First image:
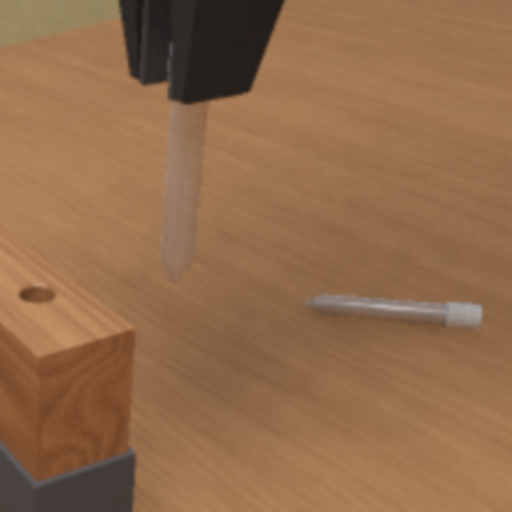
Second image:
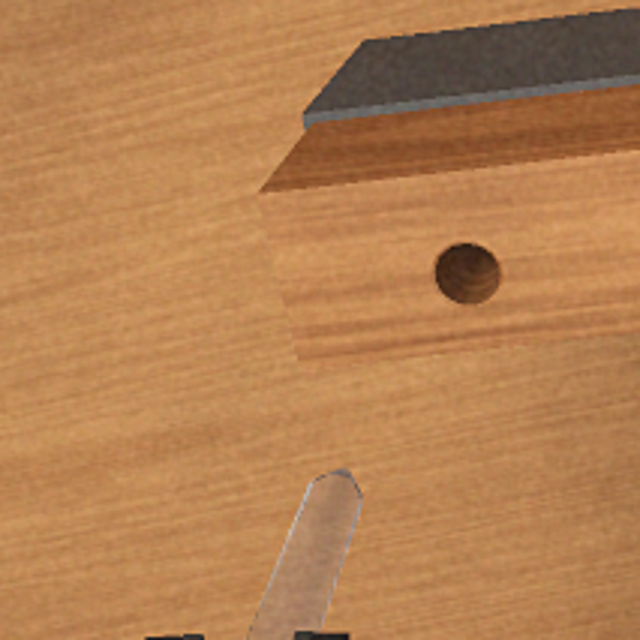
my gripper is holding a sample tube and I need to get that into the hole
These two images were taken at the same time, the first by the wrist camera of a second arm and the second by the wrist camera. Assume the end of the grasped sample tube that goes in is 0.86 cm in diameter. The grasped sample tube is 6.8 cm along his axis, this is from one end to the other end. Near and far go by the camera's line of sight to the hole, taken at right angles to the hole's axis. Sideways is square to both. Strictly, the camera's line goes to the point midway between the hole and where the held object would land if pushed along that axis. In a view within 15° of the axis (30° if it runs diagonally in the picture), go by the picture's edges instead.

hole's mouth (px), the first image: x=37, y=293
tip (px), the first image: x=174, y=282
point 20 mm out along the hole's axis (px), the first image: x=37, y=228
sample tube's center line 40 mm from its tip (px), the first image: x=186, y=139
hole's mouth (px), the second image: x=467, y=276
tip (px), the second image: x=343, y=473
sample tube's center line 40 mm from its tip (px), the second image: x=286, y=627
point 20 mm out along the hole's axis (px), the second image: x=453, y=329
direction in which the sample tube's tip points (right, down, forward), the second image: [-0.01, -0.44, 0.90]
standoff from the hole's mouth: 7.2 mm
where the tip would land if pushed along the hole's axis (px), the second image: x=351, y=450
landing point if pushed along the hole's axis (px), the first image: x=172, y=305
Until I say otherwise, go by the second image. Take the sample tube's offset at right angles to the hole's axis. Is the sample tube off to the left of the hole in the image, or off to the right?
It's off to the left.
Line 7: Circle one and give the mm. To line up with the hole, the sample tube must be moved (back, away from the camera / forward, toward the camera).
Forward, toward the camera, 35.4 mm
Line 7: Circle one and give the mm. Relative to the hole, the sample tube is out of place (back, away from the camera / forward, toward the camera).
Back, away from the camera, 35.4 mm
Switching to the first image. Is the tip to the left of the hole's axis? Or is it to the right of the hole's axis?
right
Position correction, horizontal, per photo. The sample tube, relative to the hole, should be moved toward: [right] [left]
Left
